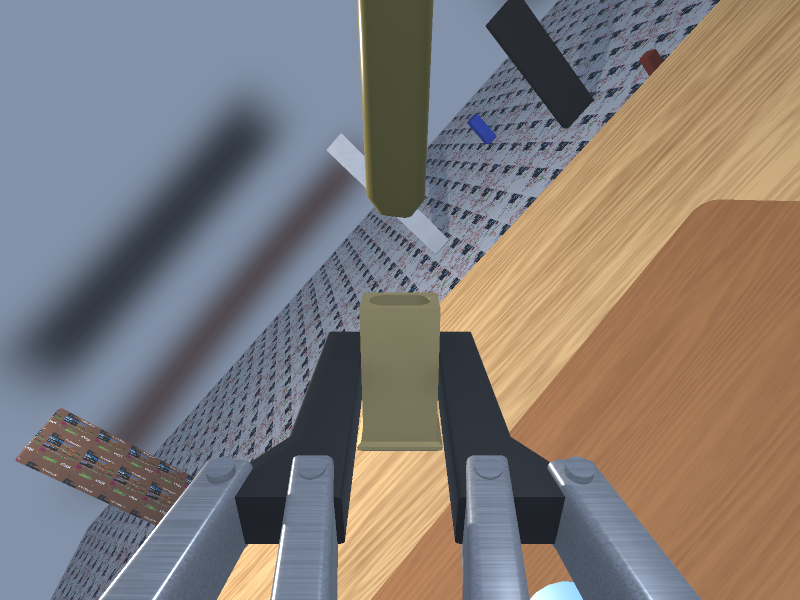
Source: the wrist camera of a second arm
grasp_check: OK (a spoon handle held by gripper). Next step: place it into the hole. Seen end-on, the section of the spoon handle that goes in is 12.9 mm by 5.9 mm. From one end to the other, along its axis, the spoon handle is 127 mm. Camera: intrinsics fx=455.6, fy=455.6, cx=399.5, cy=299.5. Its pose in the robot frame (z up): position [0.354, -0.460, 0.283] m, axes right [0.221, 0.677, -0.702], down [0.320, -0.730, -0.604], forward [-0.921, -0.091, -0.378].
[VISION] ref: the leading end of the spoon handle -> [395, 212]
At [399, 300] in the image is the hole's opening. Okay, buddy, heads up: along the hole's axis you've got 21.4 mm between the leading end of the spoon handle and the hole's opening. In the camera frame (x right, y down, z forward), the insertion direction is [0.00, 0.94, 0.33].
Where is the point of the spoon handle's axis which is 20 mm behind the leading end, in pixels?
[395, 121]

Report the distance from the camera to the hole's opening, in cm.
11.1 cm

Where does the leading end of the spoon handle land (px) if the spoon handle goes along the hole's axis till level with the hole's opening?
[396, 303]

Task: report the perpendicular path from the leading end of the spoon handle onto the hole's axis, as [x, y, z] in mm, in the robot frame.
[-2.1, 1.0, -1.0]

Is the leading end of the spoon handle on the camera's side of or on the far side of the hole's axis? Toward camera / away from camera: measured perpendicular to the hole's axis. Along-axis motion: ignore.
camera's side

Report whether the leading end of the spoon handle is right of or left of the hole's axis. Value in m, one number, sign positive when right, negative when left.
-0.0010

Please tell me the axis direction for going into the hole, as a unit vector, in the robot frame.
[0.00, -0.72, -0.69]

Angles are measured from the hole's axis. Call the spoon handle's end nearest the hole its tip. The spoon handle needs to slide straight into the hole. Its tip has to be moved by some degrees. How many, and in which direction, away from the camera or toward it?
22 degrees, toward the camera.

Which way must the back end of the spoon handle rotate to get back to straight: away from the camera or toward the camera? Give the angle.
Away from the camera, 22°

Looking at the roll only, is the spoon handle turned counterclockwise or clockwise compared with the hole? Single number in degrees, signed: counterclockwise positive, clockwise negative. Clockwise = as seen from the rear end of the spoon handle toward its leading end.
-13

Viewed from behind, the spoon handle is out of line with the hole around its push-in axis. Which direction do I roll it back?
Counterclockwise
